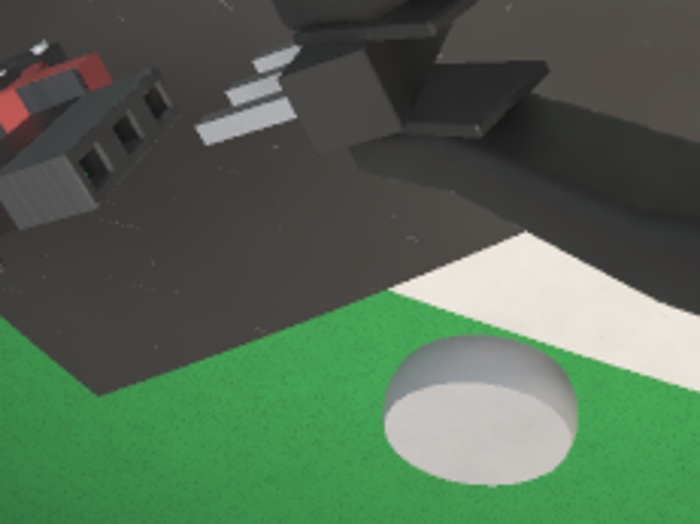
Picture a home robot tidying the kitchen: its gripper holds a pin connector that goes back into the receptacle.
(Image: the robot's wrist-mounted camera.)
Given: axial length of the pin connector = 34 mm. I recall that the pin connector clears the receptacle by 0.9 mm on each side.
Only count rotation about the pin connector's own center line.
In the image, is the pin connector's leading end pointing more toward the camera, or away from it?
away
